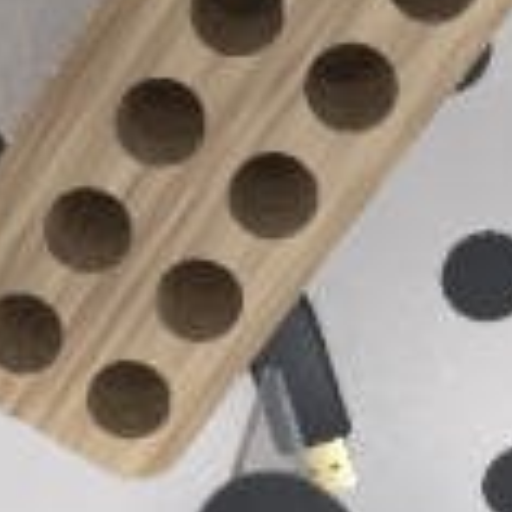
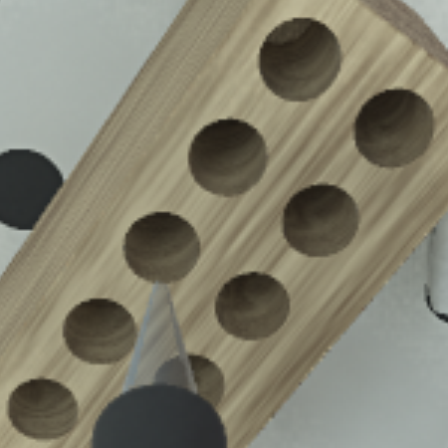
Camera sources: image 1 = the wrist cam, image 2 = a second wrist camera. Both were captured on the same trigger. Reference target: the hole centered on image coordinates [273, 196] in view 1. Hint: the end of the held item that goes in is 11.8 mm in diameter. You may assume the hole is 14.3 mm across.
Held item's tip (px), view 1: (272, 375)
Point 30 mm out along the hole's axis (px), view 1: (272, 254)
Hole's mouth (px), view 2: (161, 248)
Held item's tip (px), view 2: (160, 288)
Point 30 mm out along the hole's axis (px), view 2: (161, 318)
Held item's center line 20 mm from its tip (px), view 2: (160, 350)
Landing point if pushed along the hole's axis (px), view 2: (161, 187)
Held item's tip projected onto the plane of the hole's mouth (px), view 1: (273, 268)
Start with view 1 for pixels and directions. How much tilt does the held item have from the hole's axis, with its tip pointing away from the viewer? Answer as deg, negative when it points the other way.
0
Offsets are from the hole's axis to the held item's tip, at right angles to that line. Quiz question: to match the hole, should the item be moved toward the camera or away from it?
Toward it
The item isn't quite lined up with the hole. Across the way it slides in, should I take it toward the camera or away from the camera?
toward
